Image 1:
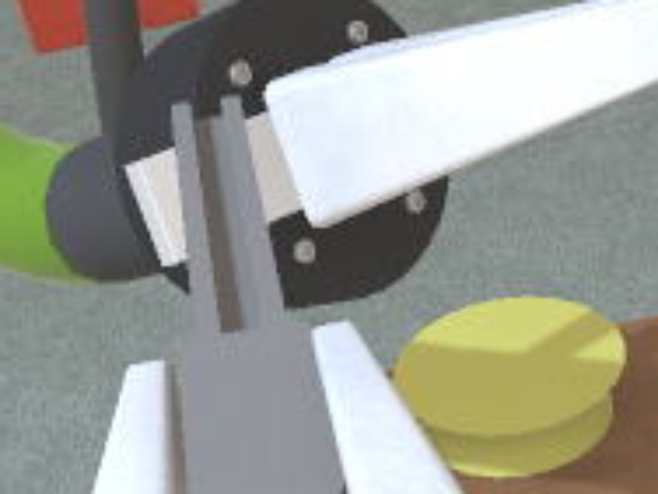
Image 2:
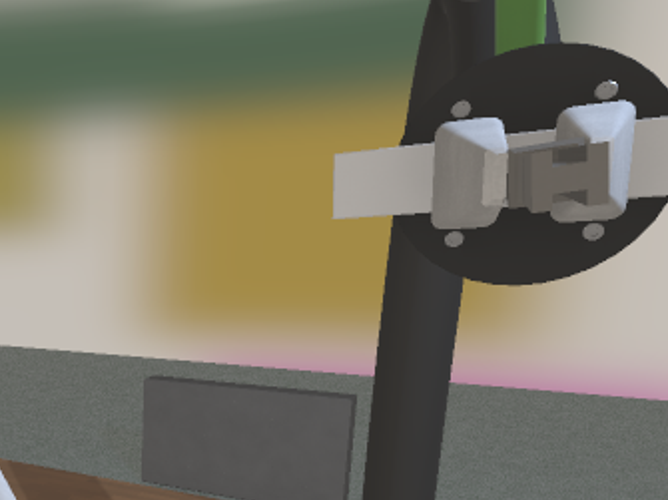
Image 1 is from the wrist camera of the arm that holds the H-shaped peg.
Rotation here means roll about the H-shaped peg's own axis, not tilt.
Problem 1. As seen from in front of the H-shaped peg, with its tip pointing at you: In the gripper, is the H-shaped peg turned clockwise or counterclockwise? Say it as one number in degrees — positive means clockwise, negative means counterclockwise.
-4
